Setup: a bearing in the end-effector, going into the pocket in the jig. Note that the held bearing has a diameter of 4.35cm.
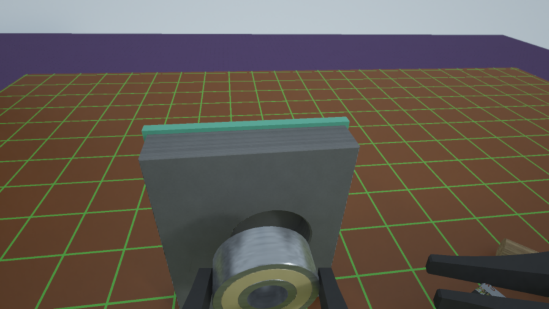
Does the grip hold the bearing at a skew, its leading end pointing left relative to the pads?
yes
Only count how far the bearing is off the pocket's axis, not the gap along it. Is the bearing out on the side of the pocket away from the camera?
No
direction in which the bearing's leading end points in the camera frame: [-0.16, -0.57, 0.81]
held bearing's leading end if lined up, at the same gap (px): [277, 277]
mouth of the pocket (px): [270, 240]
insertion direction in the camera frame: [-0.16, -0.57, 0.81]
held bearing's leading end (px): [262, 259]
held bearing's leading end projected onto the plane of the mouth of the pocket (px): [257, 222]
